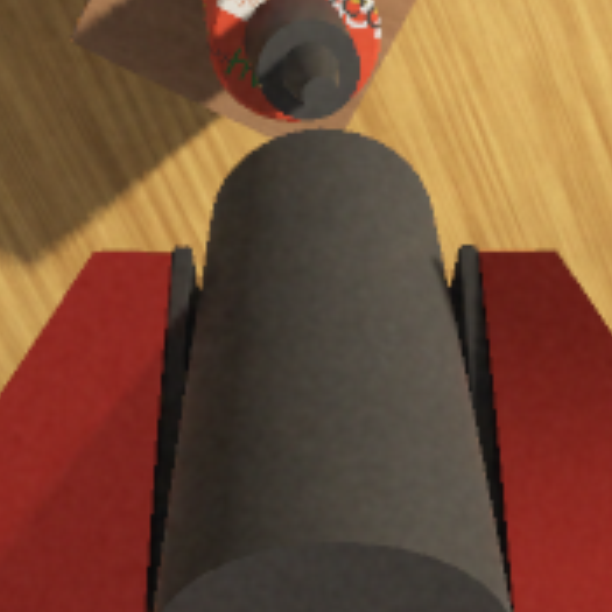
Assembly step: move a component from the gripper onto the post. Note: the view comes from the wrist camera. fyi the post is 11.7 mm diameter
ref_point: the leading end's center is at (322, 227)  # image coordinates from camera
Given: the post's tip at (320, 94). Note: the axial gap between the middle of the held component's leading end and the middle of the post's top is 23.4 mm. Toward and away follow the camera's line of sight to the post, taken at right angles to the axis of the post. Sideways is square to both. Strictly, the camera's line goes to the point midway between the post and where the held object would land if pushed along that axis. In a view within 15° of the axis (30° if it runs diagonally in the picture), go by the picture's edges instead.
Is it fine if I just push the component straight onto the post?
No. Swing the component's tail end 8.6° right and 5.0° to the near side, pivoting on its leading end. Move the component 3.9 mm right and 2.5 mm to the near side. Then slide it straight on.

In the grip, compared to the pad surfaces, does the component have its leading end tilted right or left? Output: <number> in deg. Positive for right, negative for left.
0.0
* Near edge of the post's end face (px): (314, 77)
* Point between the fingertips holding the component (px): (324, 280)
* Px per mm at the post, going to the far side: 10.3
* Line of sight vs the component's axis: 29.9°
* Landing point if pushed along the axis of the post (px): (291, 133)
